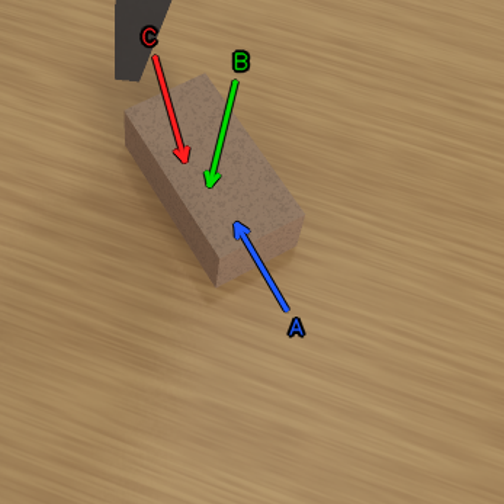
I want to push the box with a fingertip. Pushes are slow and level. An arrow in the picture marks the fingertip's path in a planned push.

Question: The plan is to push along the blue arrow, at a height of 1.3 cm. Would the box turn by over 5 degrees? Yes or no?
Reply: No
